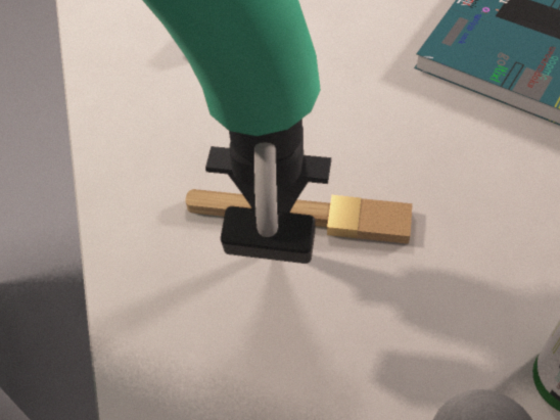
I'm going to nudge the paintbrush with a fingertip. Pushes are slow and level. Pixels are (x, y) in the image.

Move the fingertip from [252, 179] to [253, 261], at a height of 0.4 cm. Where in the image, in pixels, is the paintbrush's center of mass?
[314, 213]

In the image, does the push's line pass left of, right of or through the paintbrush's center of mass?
Left of it

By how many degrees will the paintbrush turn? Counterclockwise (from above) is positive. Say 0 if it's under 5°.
35
